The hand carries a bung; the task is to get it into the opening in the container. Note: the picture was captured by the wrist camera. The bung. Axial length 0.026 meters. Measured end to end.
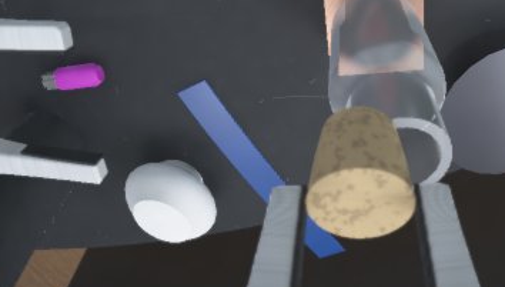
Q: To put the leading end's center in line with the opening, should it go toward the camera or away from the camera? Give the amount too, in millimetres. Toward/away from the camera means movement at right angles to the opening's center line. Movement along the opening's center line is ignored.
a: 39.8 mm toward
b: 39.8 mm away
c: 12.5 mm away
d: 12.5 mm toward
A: c
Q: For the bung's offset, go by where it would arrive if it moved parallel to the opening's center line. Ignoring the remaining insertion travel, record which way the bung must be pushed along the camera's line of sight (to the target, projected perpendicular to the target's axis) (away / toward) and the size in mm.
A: Away, 12.5 mm
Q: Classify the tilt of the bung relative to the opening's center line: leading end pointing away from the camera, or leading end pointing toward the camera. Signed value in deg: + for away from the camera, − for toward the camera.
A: -2
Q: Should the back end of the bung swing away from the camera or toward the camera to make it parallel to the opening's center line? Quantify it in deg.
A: 2 degrees toward
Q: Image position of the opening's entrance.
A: (400, 160)
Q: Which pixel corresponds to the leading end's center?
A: (359, 136)
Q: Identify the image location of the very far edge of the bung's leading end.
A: (363, 163)
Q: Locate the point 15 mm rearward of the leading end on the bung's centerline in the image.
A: (360, 174)
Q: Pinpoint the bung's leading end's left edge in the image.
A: (322, 139)
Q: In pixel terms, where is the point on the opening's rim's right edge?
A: (441, 153)
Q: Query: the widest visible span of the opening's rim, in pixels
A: 83
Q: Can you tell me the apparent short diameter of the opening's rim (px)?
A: 61
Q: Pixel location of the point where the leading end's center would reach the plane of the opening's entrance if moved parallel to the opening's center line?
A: (358, 131)
